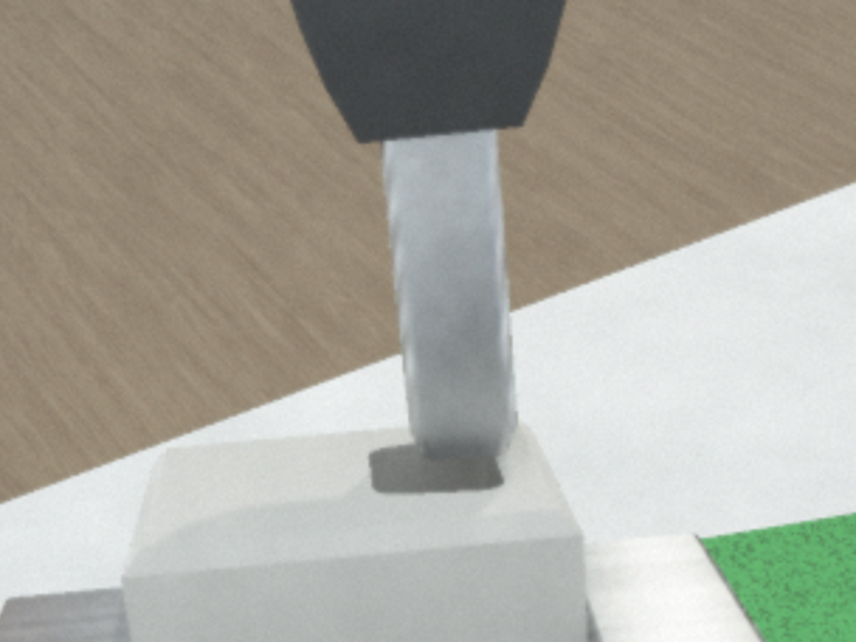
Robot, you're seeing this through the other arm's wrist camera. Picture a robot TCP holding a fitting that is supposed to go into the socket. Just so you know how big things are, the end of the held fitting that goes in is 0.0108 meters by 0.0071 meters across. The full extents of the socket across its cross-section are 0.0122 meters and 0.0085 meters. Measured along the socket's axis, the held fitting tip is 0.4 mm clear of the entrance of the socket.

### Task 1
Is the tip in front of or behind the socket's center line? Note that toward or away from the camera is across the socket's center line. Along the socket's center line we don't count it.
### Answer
Behind

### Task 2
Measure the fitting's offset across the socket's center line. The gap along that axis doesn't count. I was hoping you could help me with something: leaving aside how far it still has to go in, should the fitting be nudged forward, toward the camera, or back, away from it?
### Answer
forward

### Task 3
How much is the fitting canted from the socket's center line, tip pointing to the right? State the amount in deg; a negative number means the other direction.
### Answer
1

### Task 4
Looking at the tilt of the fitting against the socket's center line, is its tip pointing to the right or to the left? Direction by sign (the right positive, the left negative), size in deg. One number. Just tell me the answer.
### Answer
1

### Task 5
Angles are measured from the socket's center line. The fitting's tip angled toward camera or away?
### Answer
toward

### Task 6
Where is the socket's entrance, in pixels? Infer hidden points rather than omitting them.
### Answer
(433, 465)

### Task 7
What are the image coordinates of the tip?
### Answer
(462, 444)

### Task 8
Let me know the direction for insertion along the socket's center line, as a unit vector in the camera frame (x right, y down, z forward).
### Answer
[0.07, 0.90, 0.42]

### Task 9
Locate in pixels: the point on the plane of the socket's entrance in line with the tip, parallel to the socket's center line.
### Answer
(463, 450)

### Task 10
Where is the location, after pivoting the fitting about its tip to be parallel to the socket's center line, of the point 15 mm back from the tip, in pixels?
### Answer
(449, 221)
